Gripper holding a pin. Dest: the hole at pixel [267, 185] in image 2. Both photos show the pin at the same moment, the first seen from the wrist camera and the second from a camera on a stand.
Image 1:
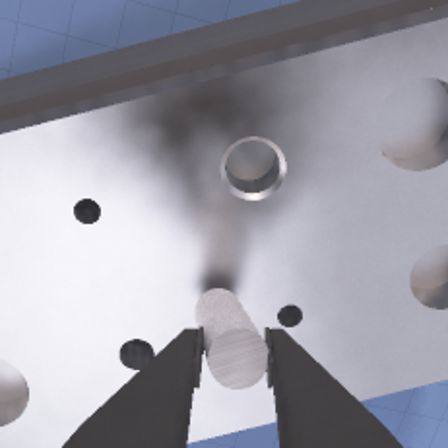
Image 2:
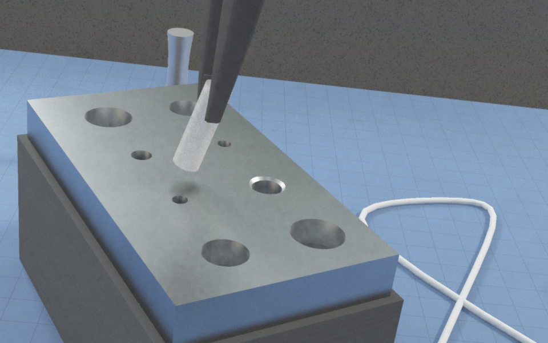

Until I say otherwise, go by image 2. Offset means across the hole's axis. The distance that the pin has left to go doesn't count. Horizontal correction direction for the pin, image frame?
right
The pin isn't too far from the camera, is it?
No, it isn't.
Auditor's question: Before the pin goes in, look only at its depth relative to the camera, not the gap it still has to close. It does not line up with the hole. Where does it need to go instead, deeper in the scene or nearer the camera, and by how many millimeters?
Deeper in the scene, 1.0 mm
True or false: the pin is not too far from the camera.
True
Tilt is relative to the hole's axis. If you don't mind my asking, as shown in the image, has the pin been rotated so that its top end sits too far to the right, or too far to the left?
Its top end sits 17° too far to the right.
